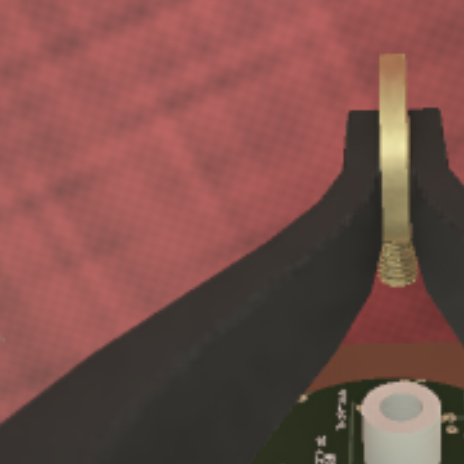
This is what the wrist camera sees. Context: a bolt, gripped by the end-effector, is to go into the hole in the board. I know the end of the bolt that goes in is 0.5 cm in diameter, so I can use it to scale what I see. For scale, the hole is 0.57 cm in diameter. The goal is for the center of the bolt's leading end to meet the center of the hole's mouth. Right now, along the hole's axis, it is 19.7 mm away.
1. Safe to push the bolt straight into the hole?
Yes. It's lined up and straight, so push it straight in.
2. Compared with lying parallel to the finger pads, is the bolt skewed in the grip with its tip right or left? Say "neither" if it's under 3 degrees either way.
neither
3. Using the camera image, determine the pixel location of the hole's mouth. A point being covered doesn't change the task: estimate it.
[401, 406]
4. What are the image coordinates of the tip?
[398, 276]
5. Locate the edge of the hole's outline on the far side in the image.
[400, 392]
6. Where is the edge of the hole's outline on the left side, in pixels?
[379, 407]
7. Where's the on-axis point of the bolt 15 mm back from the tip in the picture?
[395, 165]
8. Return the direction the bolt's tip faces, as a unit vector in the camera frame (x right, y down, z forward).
[0.03, 0.93, 0.38]
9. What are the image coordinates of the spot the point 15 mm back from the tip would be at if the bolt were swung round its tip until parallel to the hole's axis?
[395, 165]
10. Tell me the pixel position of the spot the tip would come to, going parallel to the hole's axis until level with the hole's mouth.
[402, 406]
